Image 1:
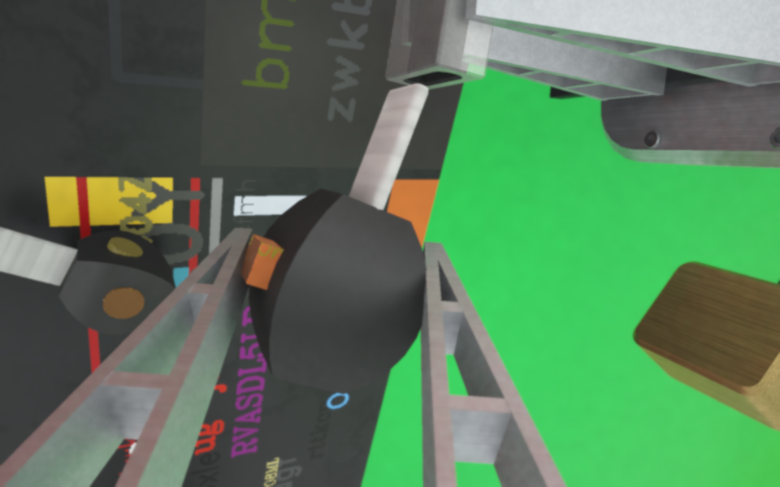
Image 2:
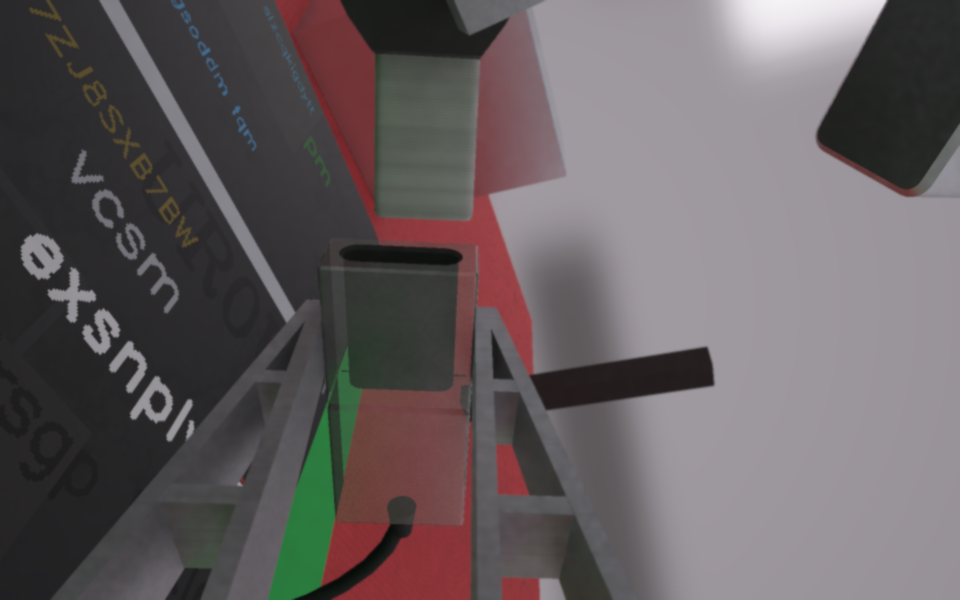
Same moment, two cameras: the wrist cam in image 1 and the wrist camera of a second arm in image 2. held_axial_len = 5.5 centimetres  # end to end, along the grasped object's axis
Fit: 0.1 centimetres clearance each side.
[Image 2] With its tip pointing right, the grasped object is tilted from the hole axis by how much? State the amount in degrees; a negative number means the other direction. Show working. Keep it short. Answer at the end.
Tip at (423, 217)
20 mm back along its center line: (427, 74)
If it were straight, that would be at (425, 76)
The difference has a component of 2.3 px right
At about 7.41 px/mm, that's 2.3 / 7.41 = 0.3 mm
Its rear end leans asin(0.3 / 20) = 1° that way, so its tip points left
So: -1

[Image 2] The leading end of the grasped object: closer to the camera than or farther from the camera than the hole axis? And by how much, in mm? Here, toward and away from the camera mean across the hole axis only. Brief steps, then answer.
Image 2: tip at (423, 217), hole at (401, 254)
Image 1: tip at (408, 90), hole at (431, 79)
Let g be the gap along the axis, d the offset away from image 2's camera, and s the offset to the right in image 2
s ≈ 3.2 mm
In image 2 it looks 5.4 mm out along the axis: 0.9 g + 0.43 d - 0.01 s = 5.4
In image 1 it looks -3.8 mm across the axis (right is positive): -0.92 d + 0.38 s = -3.8
Solving: g = 3.4 mm, d = 5.5 mm
So: farther, 5.5 mm

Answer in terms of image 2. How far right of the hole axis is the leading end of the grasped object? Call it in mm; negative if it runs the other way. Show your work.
Tip at (423, 217), hole at (401, 254)
Gap along the axis ≈ 3.5 mm
Pushed straight in, it lands at (423, 239)
Its miss has a component of 21.7 px right
Scale that way ≈ 6.88 px/mm
Offset = 21.7 / 6.88 = 3.2 mm
So: +3.2

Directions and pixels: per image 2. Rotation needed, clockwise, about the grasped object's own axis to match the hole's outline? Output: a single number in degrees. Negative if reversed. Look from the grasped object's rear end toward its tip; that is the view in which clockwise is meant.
+2

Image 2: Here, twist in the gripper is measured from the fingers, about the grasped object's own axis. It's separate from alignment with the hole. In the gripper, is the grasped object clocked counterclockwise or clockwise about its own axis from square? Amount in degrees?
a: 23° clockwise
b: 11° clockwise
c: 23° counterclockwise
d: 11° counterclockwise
a

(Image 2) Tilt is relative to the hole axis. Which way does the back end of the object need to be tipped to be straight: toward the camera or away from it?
The back end needs to be tipped toward the camera.

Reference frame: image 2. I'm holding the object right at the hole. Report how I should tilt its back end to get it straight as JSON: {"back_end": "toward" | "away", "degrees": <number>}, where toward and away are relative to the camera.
{"back_end": "toward", "degrees": 13}

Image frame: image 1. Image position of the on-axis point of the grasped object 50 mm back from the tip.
(310, 345)

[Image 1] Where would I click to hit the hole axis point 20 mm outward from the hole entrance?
(413, 184)

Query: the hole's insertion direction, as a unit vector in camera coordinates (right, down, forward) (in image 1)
[0.16, -0.98, -0.12]

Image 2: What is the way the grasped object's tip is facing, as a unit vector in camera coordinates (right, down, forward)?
[-0.05, 0.96, 0.28]

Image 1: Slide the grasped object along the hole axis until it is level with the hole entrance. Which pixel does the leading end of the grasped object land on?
(411, 70)
